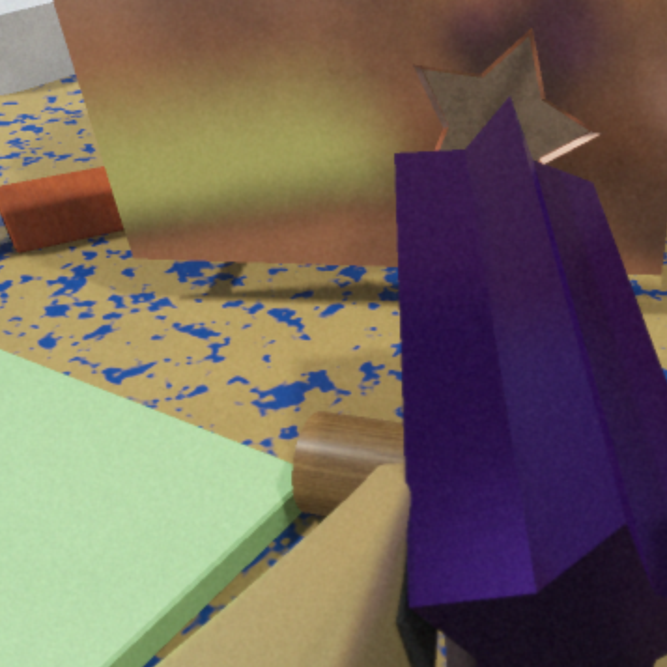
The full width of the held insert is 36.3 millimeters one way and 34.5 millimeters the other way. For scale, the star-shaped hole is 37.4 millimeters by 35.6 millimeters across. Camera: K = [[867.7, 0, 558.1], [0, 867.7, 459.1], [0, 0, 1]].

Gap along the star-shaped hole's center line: 0.0337 m
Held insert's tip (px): (491, 198)

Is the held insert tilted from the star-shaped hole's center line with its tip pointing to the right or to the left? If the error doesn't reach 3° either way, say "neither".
Left

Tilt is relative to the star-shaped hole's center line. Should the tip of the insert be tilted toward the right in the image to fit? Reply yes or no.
yes

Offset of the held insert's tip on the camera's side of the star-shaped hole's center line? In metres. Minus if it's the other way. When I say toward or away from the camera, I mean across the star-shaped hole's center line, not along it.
0.0000

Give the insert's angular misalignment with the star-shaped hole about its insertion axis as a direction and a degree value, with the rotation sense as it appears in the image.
anticlockwise 7.5 deg
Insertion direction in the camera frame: [-0.01, -0.66, 0.75]

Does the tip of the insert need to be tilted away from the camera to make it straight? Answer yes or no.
yes

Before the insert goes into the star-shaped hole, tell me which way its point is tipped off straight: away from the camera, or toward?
Toward
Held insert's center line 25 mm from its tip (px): (505, 271)
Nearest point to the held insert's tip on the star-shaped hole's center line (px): (490, 198)
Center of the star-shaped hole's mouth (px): (499, 130)
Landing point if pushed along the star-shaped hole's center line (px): (499, 130)
